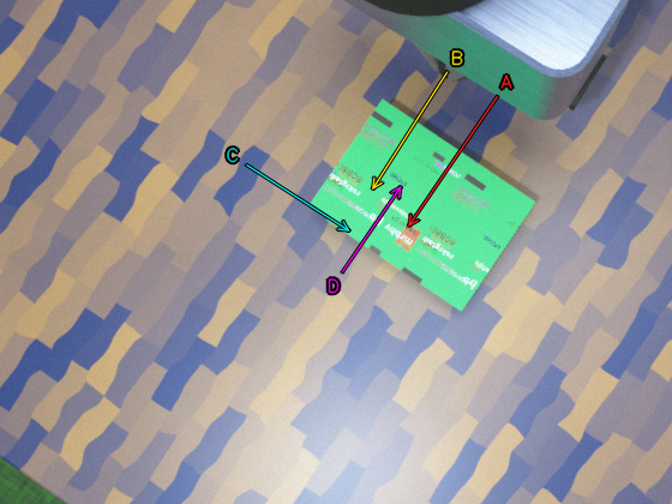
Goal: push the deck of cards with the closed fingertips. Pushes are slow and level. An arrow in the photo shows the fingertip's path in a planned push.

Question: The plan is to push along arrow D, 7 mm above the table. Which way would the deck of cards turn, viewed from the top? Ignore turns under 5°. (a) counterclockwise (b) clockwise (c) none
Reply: b
